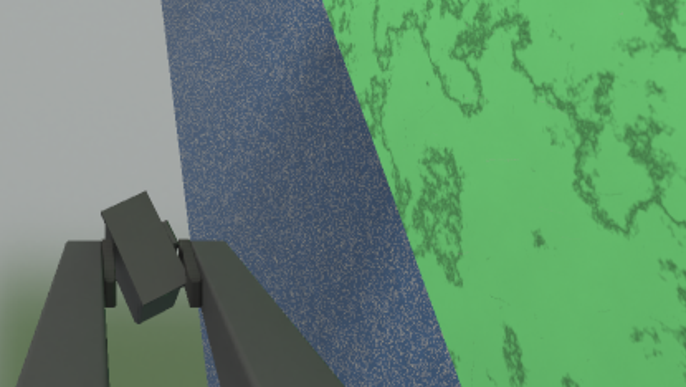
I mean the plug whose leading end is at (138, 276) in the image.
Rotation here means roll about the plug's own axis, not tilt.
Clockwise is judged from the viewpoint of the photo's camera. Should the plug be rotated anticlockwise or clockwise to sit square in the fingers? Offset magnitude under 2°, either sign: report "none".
Clockwise
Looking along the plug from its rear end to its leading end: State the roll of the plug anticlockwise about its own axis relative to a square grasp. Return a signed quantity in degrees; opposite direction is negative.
24
